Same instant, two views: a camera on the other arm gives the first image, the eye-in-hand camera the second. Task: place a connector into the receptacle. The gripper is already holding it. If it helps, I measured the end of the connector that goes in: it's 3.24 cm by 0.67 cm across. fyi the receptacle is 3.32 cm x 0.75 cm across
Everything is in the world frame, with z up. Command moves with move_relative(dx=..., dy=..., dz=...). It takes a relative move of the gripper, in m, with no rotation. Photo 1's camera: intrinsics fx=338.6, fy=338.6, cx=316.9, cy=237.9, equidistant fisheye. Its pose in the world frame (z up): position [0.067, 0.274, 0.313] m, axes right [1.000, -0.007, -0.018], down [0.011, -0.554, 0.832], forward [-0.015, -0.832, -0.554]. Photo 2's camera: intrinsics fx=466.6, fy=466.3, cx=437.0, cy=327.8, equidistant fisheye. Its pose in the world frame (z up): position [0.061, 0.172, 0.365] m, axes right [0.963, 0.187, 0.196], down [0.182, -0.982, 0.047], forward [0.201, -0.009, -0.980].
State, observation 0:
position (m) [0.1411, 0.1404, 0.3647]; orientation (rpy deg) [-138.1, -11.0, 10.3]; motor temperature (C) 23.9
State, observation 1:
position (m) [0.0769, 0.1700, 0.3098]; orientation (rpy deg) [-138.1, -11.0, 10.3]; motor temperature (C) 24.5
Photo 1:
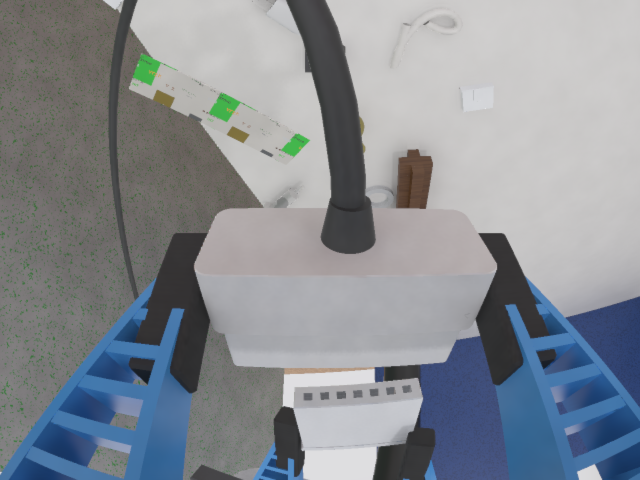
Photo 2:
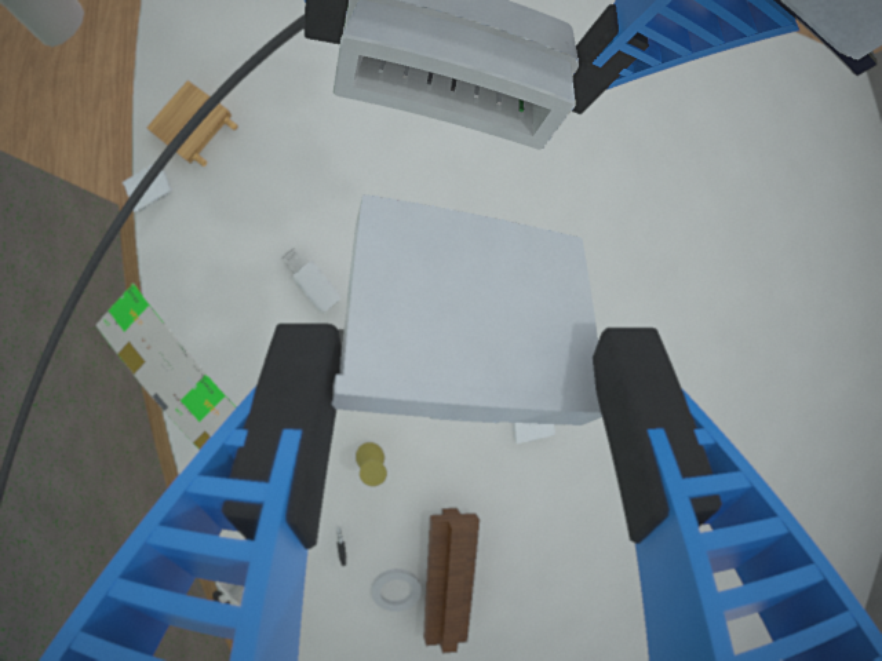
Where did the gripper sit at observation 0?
[0.1411, 0.1404, 0.3647]

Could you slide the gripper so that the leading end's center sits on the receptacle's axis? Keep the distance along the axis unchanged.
move_relative(dx=-0.0057, dy=0.0004, dz=0.0010)

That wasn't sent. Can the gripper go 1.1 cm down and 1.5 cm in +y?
move_relative(dx=0.0000, dy=0.0150, dz=-0.0110)

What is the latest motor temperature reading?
24.5 C
